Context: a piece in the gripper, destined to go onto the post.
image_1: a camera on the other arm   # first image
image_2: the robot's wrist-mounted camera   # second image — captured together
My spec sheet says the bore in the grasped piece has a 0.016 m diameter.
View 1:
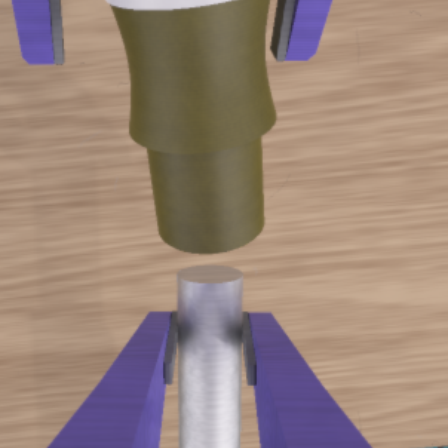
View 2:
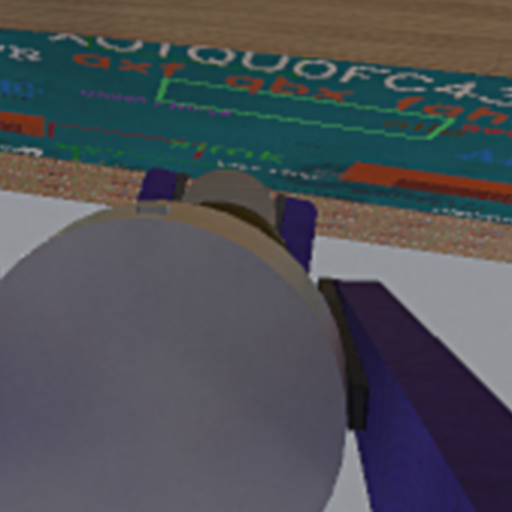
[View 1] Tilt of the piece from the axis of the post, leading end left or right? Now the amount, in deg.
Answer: Right, 4 degrees

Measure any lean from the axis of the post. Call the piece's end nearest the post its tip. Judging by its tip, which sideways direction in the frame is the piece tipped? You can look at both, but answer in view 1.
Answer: Right

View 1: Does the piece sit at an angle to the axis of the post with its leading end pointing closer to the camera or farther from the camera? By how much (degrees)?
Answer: Farther, 20 degrees

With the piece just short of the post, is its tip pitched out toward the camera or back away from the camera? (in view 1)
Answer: Back away from the camera

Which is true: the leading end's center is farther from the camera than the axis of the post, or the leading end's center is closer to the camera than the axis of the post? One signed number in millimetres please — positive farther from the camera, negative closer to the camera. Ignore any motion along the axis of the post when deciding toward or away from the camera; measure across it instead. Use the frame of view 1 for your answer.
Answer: -12

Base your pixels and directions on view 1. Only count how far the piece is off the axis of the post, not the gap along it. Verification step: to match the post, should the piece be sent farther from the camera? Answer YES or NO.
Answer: YES
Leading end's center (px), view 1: (211, 224)
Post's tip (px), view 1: (209, 273)
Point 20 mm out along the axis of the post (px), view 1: (210, 188)
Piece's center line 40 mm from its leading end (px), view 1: (193, 30)
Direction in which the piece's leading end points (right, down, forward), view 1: [0.12, 0.82, 0.57]
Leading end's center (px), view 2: (217, 275)
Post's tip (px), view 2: (226, 216)
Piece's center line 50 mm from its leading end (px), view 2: (171, 361)
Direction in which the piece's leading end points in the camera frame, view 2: [0.21, -0.12, 0.97]
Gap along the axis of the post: 14 mm
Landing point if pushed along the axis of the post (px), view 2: (212, 286)
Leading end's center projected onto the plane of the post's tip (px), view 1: (210, 288)

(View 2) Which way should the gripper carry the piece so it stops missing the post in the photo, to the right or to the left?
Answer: It should carry it to the right.

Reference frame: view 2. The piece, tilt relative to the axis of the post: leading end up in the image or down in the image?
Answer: Up

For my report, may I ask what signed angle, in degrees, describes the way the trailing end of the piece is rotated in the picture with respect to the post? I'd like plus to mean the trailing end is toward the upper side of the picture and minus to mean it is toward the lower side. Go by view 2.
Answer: -18°
